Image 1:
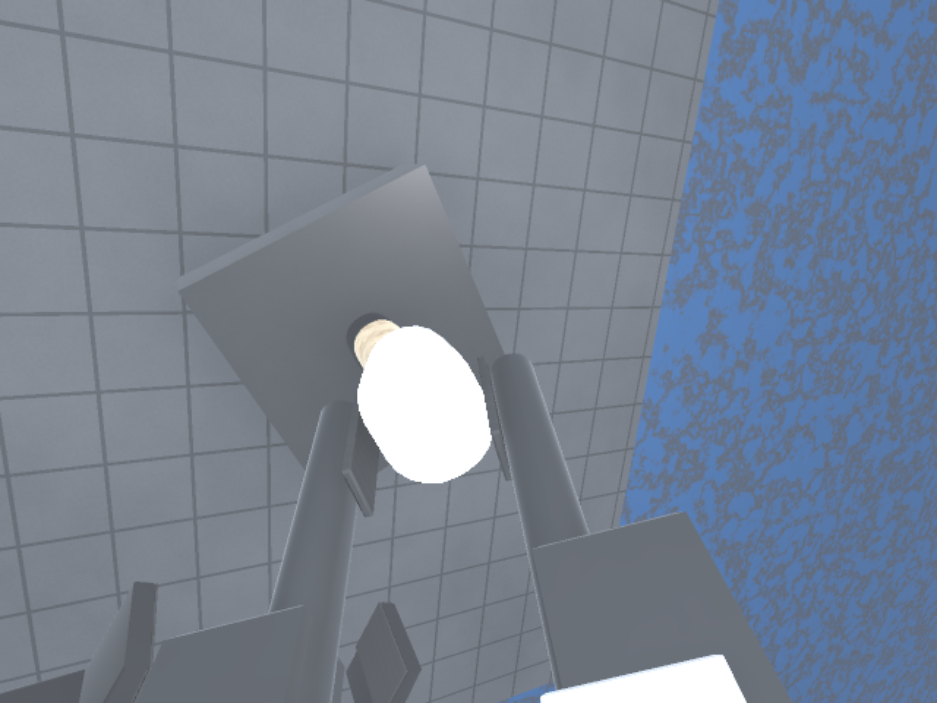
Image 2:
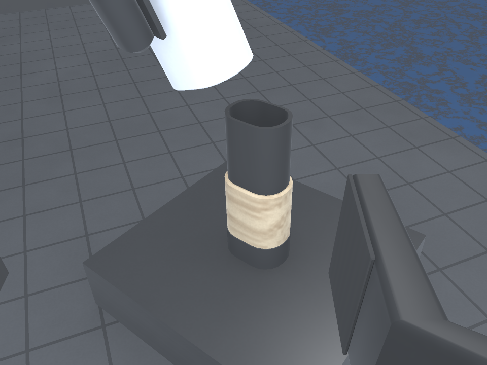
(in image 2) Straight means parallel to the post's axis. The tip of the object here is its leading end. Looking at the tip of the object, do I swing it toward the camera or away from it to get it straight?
Away
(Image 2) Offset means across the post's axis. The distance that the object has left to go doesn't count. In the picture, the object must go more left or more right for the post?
More right
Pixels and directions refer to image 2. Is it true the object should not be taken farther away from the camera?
Yes
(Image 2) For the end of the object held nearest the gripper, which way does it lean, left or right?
left
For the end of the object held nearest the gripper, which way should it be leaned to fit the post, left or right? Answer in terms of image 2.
right
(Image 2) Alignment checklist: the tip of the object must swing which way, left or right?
left
